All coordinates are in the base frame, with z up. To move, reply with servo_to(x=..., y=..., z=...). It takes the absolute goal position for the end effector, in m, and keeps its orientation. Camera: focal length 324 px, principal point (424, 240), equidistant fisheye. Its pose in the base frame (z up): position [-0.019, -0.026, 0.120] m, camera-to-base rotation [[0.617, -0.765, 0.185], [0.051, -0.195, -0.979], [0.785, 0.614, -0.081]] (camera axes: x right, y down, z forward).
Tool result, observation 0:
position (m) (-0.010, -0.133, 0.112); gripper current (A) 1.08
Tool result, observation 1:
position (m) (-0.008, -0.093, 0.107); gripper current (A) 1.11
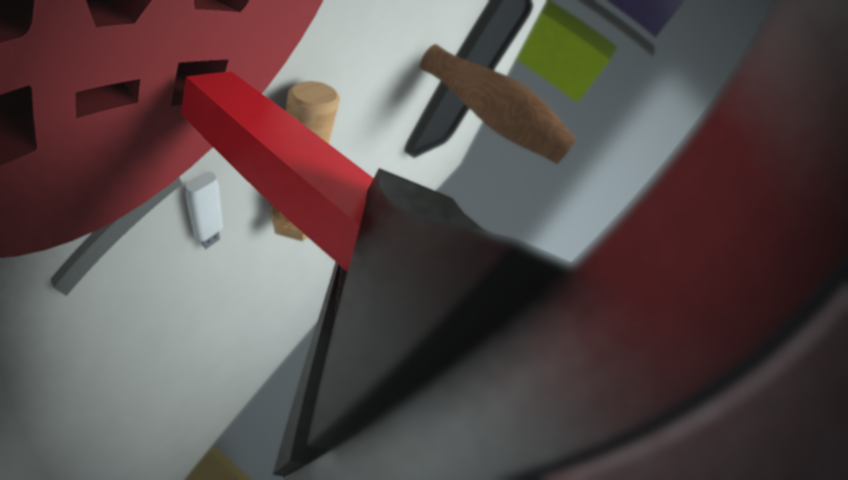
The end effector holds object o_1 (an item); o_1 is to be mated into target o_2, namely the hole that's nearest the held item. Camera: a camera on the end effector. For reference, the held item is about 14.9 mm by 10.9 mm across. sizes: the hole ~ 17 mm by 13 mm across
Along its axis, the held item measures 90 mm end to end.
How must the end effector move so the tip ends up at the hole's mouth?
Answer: servo_to(x=-0.007, y=-0.092, z=0.103)
